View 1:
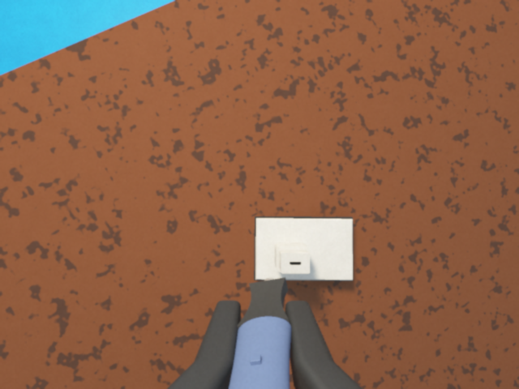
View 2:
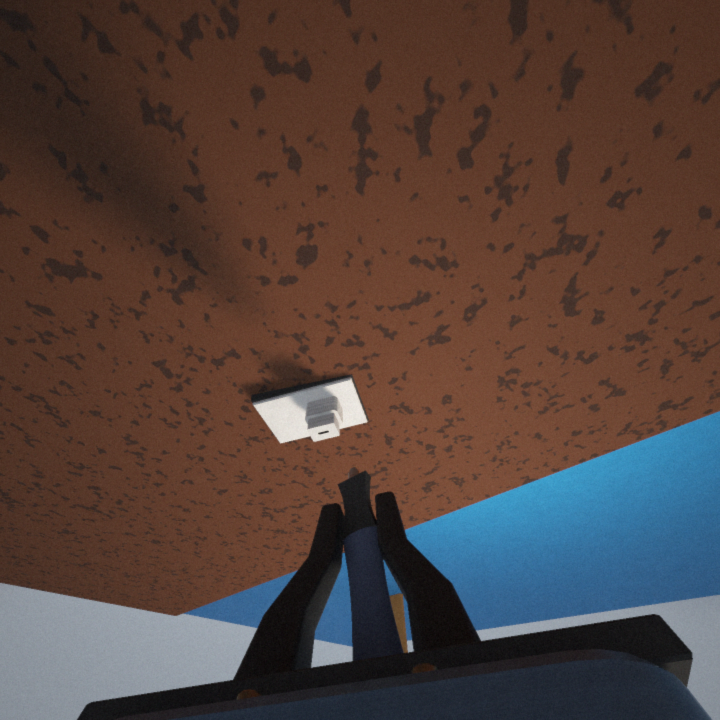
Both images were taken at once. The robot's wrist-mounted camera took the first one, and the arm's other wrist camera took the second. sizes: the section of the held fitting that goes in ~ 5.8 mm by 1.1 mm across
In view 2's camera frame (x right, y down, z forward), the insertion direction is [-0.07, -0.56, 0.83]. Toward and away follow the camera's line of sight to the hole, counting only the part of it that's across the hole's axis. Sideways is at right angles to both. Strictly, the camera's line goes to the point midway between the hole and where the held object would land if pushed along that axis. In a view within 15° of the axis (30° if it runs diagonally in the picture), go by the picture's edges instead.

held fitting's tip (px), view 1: [269, 278]
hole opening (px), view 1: [295, 263]
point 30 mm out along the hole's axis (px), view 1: [308, 285]
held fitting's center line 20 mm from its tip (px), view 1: [266, 307]
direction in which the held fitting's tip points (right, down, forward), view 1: [0.09, -0.08, 0.99]
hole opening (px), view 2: [323, 432]
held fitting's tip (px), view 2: [352, 468]
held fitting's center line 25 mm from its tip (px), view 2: [359, 520]
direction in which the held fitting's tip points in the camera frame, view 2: [-0.13, -0.44, 0.89]
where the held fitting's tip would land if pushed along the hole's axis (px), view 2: [350, 427]
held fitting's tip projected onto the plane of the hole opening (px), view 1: [266, 261]
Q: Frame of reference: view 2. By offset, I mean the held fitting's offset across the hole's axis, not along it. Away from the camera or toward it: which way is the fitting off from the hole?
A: toward
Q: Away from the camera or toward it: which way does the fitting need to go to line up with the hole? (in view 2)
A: away
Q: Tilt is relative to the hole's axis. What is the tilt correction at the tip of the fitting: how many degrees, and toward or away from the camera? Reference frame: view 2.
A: 8° toward the camera
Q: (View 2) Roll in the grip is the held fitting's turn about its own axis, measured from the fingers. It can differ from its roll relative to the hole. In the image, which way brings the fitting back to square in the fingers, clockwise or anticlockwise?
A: clockwise
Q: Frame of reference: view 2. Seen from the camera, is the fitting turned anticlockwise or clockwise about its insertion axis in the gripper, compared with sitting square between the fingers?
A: Anticlockwise
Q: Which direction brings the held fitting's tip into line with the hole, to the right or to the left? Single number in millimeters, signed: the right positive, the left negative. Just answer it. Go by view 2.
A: -15
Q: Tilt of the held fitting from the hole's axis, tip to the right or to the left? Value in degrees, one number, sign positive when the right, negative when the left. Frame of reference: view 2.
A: -3
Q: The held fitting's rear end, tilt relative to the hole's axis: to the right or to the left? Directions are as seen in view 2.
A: right
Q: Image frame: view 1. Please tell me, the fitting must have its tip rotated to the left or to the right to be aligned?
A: To the left.
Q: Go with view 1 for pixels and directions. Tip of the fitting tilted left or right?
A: Right
